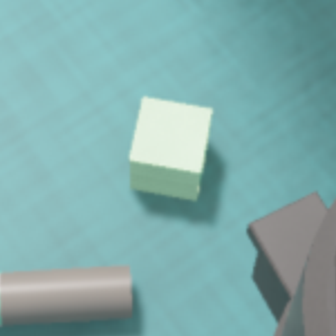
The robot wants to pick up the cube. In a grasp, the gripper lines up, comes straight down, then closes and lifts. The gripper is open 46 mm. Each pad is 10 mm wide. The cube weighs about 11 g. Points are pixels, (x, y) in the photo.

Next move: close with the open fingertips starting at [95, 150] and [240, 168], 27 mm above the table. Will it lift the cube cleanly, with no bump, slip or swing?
No
